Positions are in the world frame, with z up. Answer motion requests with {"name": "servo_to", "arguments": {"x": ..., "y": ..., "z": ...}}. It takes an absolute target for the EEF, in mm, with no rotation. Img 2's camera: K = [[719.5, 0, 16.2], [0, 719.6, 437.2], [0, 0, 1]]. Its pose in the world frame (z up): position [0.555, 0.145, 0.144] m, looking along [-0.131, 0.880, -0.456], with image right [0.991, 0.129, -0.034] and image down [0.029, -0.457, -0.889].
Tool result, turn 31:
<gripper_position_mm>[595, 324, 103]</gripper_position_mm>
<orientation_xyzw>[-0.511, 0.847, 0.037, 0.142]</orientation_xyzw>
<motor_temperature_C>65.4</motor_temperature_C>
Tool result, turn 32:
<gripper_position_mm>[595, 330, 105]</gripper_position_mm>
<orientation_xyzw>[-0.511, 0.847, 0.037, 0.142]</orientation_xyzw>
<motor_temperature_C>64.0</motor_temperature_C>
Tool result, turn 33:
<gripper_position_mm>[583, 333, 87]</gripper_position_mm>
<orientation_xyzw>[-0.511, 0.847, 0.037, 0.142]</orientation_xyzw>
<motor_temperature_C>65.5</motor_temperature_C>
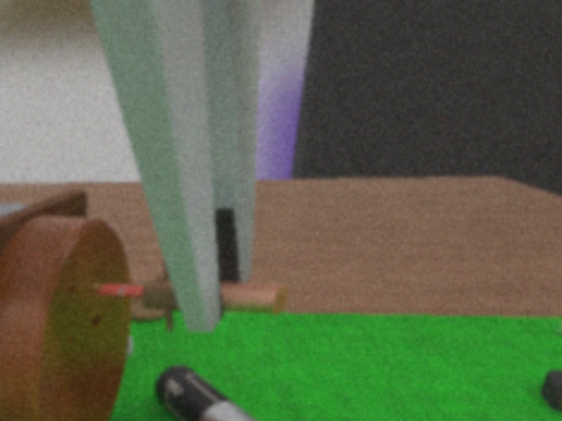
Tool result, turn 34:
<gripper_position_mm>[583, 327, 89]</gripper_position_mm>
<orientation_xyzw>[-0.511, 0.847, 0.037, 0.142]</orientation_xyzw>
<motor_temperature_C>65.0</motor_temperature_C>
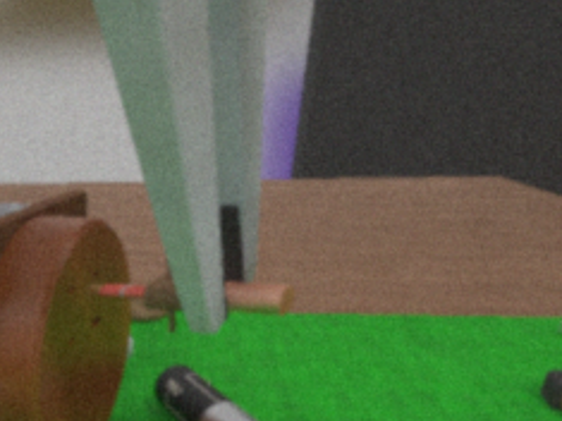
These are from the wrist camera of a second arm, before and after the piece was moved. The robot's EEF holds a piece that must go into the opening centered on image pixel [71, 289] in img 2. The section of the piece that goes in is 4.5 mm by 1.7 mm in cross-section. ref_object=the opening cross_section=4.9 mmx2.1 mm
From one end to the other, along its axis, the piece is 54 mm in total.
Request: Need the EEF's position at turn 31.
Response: [595, 324, 103]

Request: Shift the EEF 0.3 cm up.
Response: {"name": "servo_to", "arguments": {"x": 583, "y": 327, "z": 92}}
